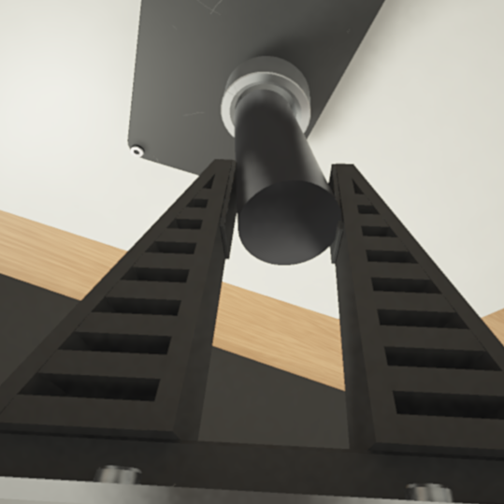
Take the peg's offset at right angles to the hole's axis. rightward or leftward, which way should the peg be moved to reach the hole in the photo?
rightward
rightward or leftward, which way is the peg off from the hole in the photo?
leftward
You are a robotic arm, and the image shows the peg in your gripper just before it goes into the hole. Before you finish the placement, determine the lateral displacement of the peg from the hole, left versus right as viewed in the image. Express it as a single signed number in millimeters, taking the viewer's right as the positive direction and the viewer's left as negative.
-1 mm
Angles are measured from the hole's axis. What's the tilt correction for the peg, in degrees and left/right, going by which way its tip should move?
7° right
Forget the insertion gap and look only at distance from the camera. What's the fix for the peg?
Move it away from the camera.
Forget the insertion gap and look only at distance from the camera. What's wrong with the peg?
Too close to the camera.
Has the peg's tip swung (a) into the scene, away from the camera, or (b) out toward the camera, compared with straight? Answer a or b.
a
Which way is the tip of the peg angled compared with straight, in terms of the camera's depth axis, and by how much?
Away from the camera, 15°
